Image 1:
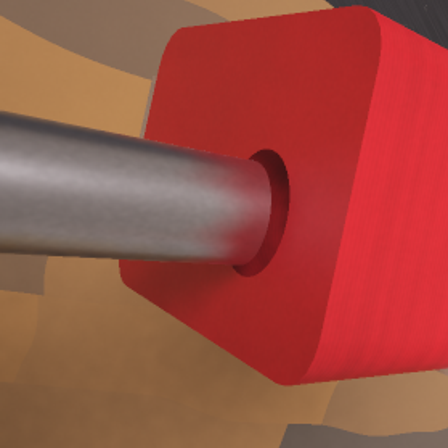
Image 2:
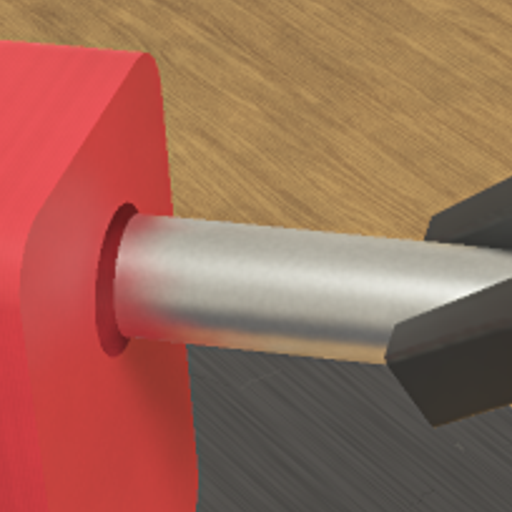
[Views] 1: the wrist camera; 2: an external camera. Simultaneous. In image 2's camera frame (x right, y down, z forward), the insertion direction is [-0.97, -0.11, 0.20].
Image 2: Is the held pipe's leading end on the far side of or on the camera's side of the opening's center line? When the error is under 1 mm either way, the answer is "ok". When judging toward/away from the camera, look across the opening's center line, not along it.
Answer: ok
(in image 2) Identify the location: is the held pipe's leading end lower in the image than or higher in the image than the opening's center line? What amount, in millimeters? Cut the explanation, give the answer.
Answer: 1 mm higher
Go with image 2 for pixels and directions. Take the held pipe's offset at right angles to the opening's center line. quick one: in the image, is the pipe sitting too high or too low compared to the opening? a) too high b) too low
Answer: a
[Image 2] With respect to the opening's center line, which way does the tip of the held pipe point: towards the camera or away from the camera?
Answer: Towards
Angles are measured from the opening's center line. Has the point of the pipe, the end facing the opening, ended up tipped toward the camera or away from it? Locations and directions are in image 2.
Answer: Toward the camera
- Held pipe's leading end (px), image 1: [245, 212]
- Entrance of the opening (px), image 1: [255, 212]
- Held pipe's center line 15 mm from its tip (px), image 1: [105, 195]
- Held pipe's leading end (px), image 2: [132, 275]
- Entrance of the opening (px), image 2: [121, 280]
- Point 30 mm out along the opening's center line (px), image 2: [349, 304]
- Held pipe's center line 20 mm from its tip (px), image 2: [285, 290]
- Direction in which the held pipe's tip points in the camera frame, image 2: [-0.98, -0.10, 0.17]
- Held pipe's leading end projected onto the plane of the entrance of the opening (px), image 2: [121, 274]
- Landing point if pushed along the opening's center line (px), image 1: [257, 214]
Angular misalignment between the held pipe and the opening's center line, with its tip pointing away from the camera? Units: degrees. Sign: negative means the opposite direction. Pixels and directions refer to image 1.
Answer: -0.8
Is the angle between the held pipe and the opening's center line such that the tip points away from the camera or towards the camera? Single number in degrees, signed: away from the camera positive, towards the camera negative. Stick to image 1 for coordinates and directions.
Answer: -0.8
